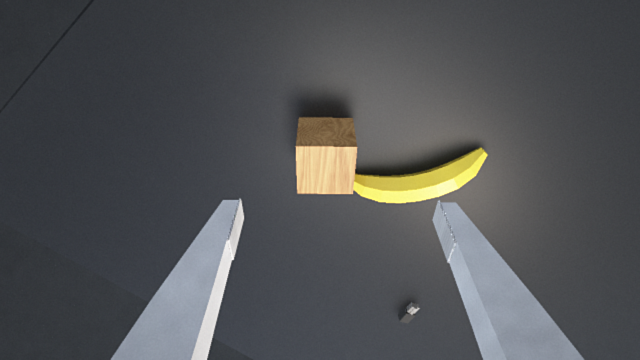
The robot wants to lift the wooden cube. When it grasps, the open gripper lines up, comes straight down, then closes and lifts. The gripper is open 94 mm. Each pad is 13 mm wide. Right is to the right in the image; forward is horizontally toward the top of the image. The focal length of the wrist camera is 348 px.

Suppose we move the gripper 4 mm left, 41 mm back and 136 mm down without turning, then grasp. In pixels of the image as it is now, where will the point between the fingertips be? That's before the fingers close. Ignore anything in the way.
(327, 137)

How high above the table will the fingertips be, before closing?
27 mm

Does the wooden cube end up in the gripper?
Yes.

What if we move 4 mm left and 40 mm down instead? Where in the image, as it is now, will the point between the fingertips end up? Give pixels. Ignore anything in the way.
(328, 162)

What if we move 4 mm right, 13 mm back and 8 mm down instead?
(345, 217)

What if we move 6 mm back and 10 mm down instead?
(337, 205)

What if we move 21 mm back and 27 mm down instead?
(335, 205)
